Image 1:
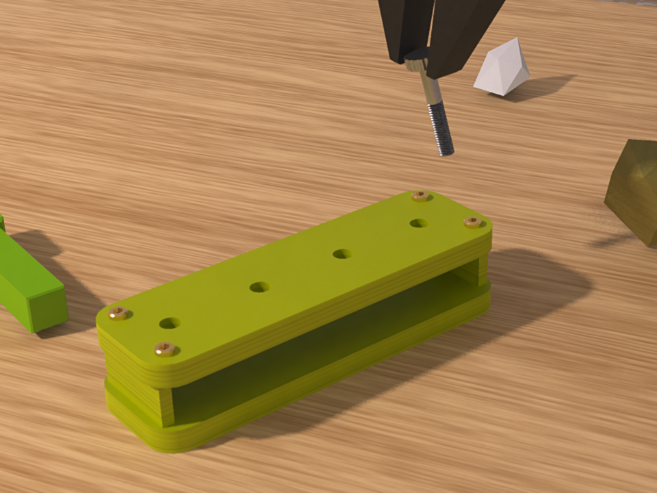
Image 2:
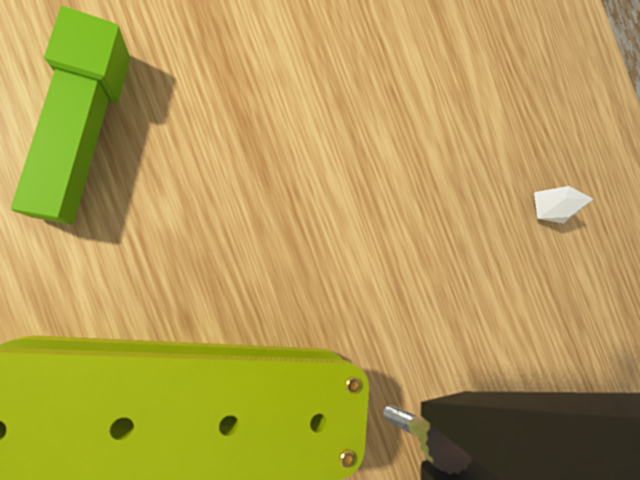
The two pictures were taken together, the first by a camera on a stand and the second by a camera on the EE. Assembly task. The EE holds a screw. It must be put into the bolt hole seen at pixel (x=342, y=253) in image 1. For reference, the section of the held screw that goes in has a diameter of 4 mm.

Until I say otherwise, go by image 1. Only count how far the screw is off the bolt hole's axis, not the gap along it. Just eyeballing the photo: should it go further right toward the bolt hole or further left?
It should go further left.
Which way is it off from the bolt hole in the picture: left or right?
Right
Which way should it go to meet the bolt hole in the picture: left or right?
Left
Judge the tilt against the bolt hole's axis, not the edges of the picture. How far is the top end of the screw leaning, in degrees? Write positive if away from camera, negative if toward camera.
+2.9°
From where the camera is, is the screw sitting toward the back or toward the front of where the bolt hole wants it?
back
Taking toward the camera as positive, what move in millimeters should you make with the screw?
30 mm
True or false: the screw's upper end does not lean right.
true
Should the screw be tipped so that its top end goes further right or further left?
right
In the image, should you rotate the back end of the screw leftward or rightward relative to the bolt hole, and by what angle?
Rightward, 12.9°
